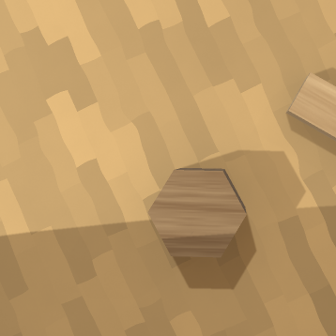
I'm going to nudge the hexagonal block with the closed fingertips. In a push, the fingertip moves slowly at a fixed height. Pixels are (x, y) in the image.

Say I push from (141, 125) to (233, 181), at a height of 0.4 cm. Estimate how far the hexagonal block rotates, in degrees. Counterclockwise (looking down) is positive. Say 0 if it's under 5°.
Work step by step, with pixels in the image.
In the image, it goes mostly right.
The center of mass is at (199, 209).
The push's line passes above the center of mass.
Pushing right, above the center of mass, turns it clockwise.
Answer: -61
